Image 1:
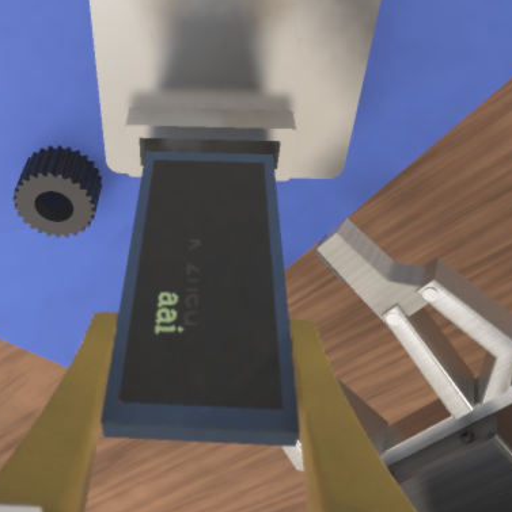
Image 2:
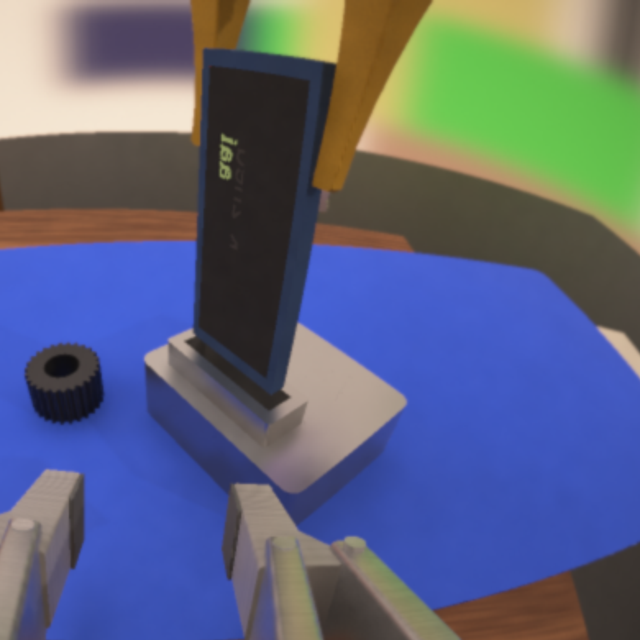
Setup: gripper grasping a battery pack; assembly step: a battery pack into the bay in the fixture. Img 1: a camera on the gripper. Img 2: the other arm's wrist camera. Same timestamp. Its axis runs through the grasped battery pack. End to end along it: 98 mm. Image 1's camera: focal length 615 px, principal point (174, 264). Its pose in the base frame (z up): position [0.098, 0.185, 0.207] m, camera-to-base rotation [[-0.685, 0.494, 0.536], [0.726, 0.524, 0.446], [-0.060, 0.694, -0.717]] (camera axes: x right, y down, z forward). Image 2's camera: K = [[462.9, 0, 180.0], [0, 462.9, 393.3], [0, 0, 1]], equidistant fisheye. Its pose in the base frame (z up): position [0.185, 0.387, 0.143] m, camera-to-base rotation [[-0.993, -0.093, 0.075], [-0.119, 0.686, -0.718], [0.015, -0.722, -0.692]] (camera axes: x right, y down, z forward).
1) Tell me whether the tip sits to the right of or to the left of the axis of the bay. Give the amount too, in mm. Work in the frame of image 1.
0.0 mm
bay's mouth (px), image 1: (209, 153)
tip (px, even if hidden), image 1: (208, 160)
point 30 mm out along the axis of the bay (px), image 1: (206, 212)
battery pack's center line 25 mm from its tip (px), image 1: (207, 209)
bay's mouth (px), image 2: (234, 367)
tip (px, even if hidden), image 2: (235, 359)
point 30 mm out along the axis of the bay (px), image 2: (243, 293)
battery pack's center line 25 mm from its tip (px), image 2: (242, 297)
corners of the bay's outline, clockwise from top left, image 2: (183, 341), (205, 331), (291, 397), (269, 411)
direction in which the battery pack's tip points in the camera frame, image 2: [-0.02, 0.72, 0.69]
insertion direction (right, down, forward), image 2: [-0.02, 0.72, 0.69]
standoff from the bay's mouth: 3.6 mm
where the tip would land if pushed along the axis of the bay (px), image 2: (234, 367)
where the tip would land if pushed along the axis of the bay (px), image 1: (209, 153)
